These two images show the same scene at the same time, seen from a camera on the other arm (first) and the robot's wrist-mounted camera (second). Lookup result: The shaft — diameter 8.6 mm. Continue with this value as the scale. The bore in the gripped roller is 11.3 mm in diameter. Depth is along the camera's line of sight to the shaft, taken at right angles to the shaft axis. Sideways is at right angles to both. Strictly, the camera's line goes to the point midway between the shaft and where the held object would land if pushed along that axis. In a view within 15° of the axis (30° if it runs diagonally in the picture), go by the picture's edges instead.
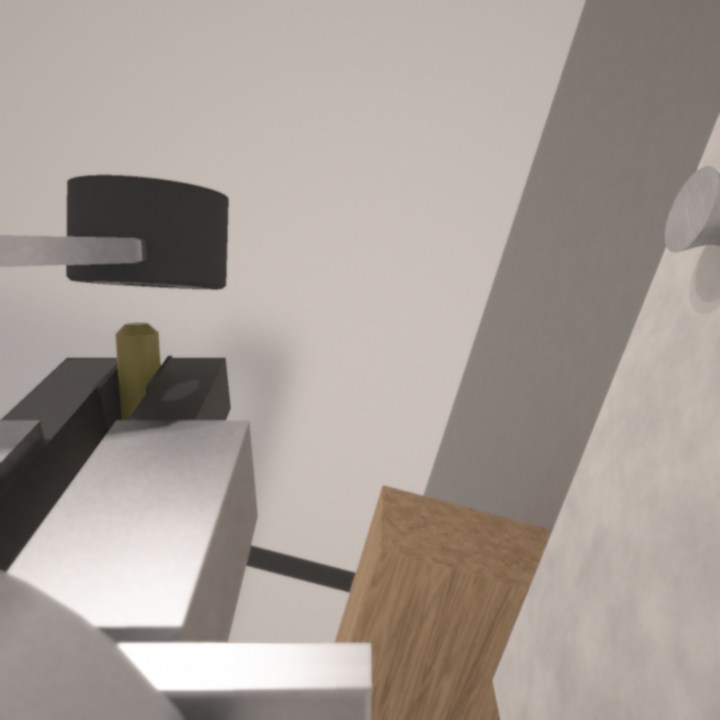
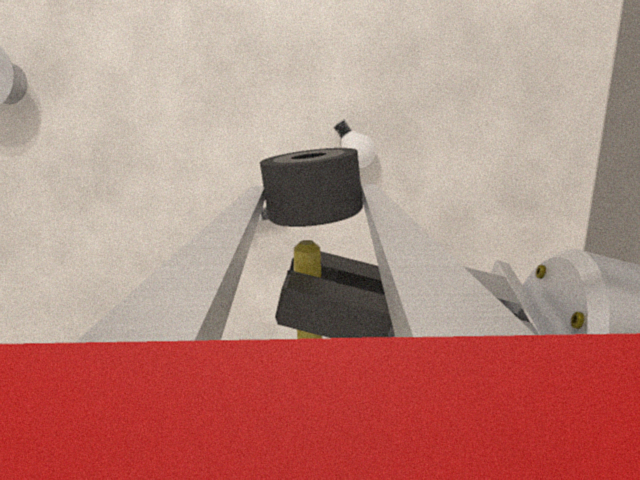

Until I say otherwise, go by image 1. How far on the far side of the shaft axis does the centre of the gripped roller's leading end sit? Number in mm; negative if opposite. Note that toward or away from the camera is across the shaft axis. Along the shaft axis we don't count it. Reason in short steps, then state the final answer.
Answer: Image 1: leading end at x=149, y=285, shaft at x=136, y=323
Image 2: leading end at x=315, y=213, shaft at x=306, y=242
Let g be the gap along the axis, d the offset away from image 1's camera, and s the offset to the right in image 1
s ≈ 3.0 mm
In image 1 it looks 7.6 mm out along the axis: 0.99 g + 0.11 d = 7.6
In image 2 it looks 3.1 mm across the axis (right is positive): -0.98 d - 0.21 s = 3.1
Solving: g = 8.1 mm, d = -3.8 mm
So: -3.8
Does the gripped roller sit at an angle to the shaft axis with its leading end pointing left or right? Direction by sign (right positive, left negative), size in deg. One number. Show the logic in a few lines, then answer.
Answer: Leading end at x=149, y=285
10 mm back along its center line: x=150, y=235
If it were straight, that would be at x=146, y=234
The difference has a component of 4.3 px right
At about 5.3 px/mm, that's 4.3 / 5.3 = 0.8 mm
Its back end leans asin(0.8 / 10) = 5° that way, so its leading end points left
So: -5
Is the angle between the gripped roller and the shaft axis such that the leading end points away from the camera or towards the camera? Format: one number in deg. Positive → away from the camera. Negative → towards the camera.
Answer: -5
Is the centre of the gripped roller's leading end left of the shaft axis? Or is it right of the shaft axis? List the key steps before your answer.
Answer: Leading end at x=149, y=285, shaft at x=136, y=323
Gap along the axis ≈ 8.1 mm
Pushed straight on, it lands at x=152, y=325
Its miss has a component of 15.6 px right
Scale that way ≈ 5.15 px/mm
Offset = 15.6 / 5.15 = 3.0 mm
So: right
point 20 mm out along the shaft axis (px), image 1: x=129, y=225
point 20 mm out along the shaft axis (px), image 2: x=304, y=180
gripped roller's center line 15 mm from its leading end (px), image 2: x=309, y=167
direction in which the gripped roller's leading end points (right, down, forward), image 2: [0.12, 0.95, 0.29]
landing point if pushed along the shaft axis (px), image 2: x=316, y=237
